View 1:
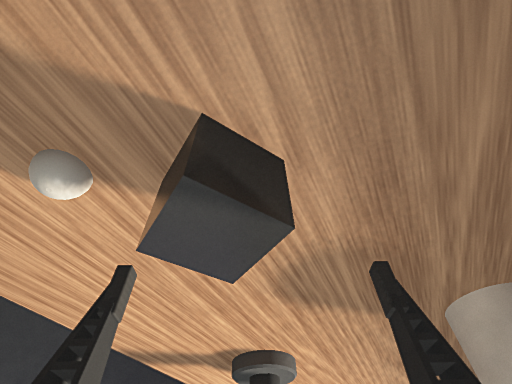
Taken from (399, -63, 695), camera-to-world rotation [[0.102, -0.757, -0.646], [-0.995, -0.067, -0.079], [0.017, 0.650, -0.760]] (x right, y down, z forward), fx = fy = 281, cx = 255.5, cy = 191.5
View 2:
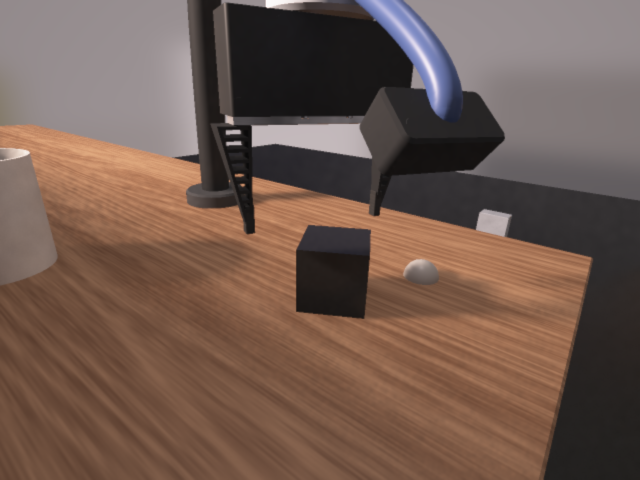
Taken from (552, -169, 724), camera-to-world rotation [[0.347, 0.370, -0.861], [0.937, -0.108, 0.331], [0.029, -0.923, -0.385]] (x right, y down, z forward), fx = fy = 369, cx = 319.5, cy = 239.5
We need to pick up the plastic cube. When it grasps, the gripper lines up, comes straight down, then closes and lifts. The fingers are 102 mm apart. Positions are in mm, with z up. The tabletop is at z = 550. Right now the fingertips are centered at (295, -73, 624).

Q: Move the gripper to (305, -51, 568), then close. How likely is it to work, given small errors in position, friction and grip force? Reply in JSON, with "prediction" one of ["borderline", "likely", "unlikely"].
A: {"prediction": "borderline"}

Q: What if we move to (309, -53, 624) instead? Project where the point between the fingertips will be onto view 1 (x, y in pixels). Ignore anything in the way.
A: (205, 245)

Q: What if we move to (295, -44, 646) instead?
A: (175, 314)
